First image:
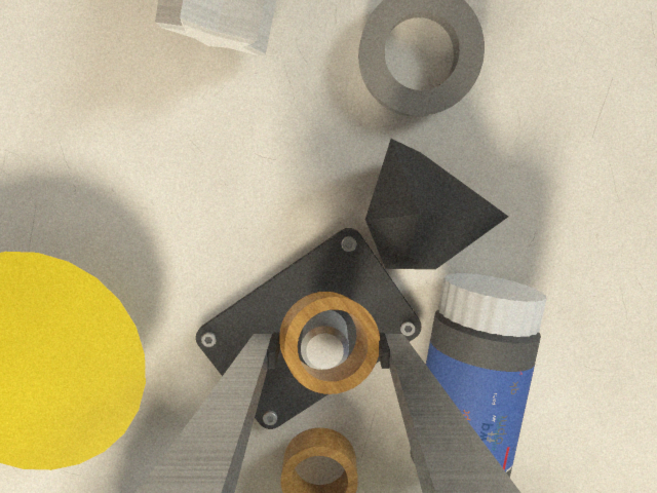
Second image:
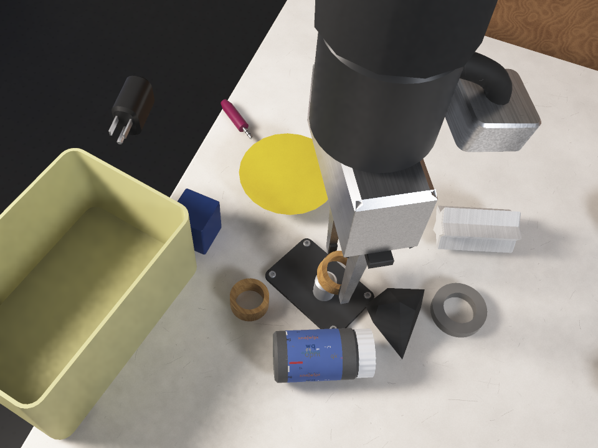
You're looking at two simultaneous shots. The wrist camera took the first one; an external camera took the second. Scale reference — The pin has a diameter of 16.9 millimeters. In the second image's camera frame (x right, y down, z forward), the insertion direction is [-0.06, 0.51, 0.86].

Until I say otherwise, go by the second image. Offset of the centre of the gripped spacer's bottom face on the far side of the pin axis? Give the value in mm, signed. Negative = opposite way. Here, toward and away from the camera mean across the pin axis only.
3
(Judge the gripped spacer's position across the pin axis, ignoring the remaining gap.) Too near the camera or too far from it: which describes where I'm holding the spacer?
Too far from it.
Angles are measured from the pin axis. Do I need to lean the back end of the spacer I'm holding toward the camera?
No.
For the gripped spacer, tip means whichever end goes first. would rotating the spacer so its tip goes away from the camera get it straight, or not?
no
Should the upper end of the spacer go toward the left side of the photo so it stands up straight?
Yes
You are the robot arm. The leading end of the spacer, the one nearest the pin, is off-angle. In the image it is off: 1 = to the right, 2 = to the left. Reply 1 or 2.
2
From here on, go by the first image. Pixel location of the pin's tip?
[324, 351]
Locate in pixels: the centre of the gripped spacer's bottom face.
[324, 336]
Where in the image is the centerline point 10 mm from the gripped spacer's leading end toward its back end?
[330, 342]
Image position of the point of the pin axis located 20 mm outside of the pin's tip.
[324, 375]
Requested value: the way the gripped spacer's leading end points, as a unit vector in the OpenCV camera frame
[-0.20, -0.03, 0.98]
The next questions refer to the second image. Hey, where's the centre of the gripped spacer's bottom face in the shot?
[335, 275]
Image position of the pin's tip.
[326, 279]
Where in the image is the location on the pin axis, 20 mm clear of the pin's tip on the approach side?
[328, 267]
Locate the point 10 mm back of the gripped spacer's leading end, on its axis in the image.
[339, 271]
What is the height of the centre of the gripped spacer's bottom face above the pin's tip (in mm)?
5 mm
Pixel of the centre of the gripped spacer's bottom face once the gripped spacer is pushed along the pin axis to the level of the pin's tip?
[335, 278]
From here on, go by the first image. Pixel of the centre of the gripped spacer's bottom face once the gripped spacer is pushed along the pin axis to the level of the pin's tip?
[324, 331]
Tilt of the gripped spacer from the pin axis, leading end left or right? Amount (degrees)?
Left, 11.6 deg
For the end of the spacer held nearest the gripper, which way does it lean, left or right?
right
